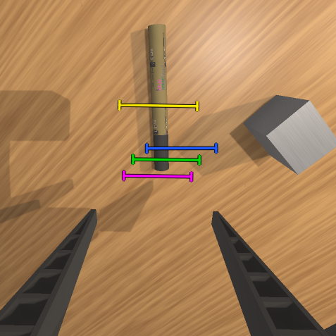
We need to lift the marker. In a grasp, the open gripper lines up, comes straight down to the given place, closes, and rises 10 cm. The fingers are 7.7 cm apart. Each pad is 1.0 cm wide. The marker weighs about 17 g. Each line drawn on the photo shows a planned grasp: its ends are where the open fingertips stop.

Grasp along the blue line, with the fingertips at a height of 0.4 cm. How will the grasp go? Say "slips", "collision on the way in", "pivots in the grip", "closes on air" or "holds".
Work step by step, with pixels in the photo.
Open fingertips: [146, 148] and [216, 148]
Way in: clear.
The fingers overlap it by 1.3 cm from their tips.
Width at the pads: 1.8 cm
Once gripped, the pads press on it head-on.
Weight: about 17 g
Center of mass: [159, 105], 4.7 cm horizontally from the middle of where it's gripped
The pads can hold that.
Answer: holds
